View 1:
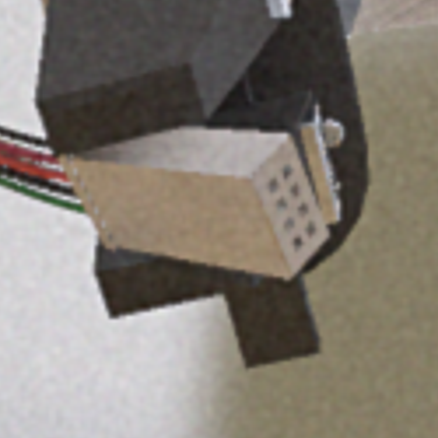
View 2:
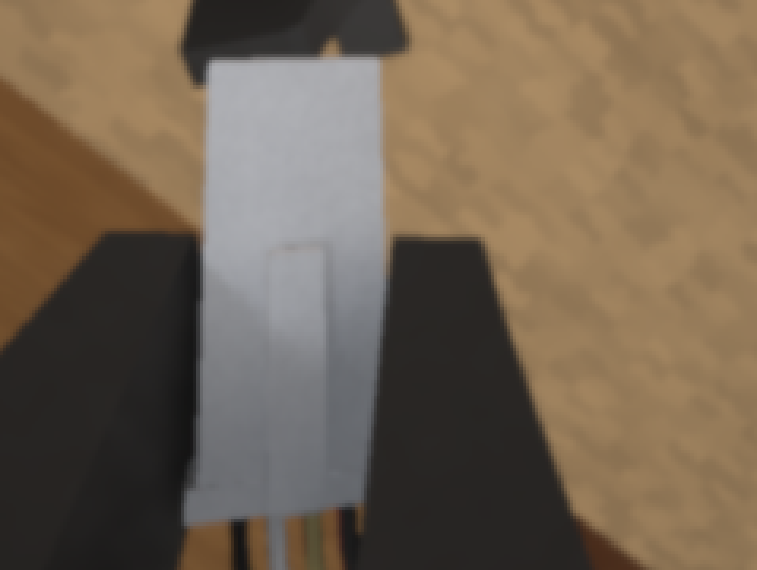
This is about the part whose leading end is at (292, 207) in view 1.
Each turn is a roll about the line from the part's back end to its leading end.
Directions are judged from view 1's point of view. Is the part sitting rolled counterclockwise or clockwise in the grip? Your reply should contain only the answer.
Counterclockwise
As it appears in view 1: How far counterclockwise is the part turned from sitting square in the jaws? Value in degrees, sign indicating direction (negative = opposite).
13
